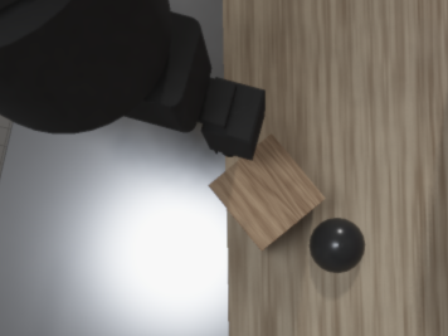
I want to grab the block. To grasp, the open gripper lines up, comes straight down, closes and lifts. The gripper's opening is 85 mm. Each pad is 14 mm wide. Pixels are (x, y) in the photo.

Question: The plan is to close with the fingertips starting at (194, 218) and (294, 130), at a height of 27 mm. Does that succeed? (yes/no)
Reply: yes
